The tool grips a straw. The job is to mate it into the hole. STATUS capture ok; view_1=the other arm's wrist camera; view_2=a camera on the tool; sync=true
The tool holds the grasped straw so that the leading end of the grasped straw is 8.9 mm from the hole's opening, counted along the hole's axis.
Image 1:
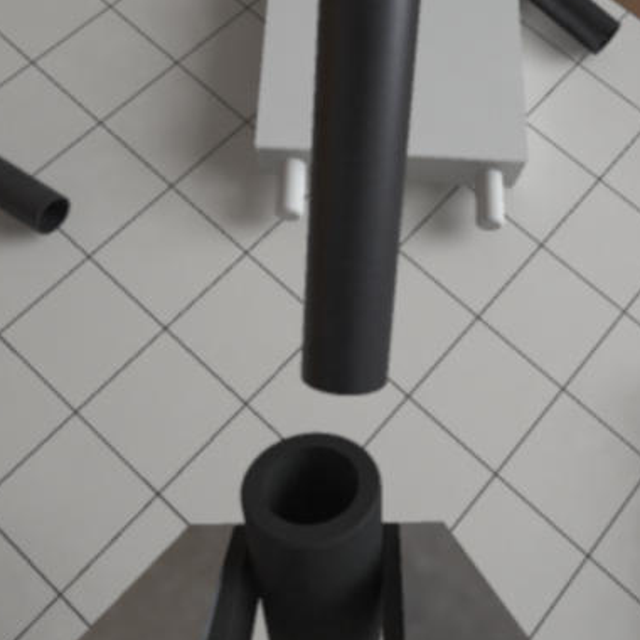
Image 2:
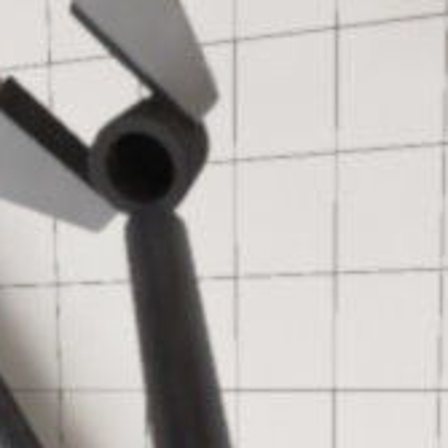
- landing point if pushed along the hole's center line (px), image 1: [346, 430]
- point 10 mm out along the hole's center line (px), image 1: [305, 421]
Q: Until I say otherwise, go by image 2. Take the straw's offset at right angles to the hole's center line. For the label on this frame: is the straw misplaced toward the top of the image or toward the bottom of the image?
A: Bottom
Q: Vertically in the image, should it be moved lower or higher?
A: Higher
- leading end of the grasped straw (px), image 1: [344, 376]
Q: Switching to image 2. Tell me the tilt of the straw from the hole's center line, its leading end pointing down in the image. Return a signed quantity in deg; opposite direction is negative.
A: -18
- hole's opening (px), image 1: [311, 483]
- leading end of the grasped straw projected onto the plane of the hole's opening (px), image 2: [163, 223]
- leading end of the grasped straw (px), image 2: [156, 234]
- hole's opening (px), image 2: [140, 168]
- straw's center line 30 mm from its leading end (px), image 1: [362, 101]
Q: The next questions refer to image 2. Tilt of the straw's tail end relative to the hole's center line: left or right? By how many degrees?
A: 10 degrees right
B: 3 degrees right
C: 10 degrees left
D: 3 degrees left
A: A
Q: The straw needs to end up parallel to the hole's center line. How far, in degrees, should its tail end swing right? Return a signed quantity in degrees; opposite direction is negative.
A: -10
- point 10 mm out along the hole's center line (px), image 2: [130, 178]
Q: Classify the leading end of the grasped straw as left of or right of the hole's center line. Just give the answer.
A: right
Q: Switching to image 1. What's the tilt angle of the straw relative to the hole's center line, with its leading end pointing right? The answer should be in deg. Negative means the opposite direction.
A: -7
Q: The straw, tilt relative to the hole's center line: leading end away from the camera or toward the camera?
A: toward
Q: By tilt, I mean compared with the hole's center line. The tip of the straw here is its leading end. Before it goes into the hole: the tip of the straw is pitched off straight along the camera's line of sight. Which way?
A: Toward the lens
